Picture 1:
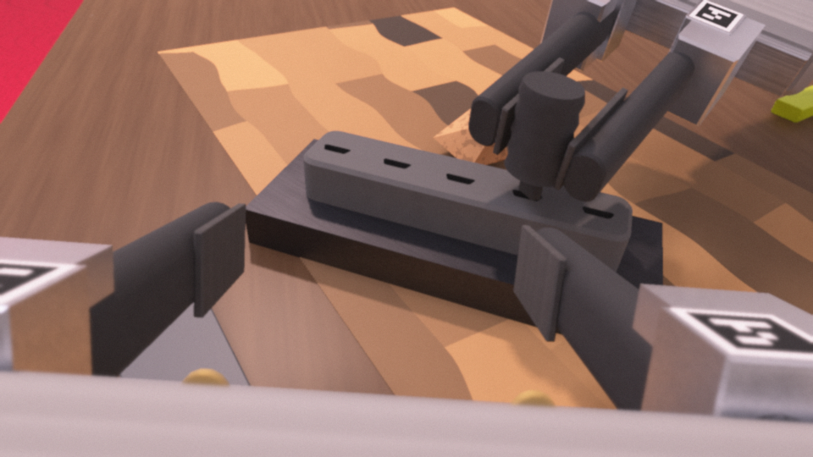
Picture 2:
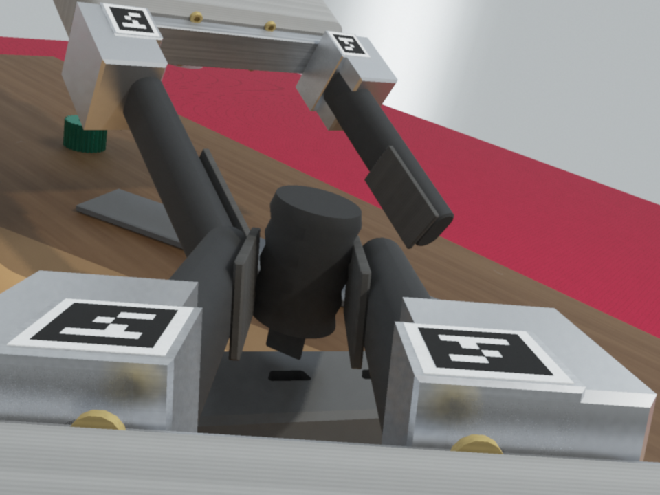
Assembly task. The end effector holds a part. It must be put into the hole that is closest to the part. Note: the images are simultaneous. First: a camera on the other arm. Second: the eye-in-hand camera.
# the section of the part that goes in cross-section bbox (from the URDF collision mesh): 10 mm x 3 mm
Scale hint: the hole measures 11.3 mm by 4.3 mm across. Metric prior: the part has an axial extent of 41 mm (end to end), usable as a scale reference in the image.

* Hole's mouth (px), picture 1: (526, 195)
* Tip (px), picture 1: (527, 193)
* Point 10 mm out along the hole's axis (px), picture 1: (532, 172)
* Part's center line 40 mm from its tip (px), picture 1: (552, 88)
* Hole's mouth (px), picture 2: (288, 375)
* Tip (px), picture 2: (284, 350)
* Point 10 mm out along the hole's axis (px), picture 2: (296, 342)
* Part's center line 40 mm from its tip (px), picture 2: (317, 206)
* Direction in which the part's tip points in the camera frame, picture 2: [-0.22, 0.90, 0.39]
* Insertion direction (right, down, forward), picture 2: [-0.22, 0.90, 0.39]
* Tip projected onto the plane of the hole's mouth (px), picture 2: (281, 364)
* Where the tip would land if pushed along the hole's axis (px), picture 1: (525, 203)

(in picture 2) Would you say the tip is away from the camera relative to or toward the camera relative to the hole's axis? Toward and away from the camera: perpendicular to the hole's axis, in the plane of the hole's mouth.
Away

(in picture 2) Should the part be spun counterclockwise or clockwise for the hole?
Counterclockwise

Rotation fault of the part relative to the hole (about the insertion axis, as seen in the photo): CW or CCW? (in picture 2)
CW

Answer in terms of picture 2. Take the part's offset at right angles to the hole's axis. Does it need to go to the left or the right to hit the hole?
right

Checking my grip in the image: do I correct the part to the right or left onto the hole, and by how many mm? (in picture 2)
Right, 2.4 mm
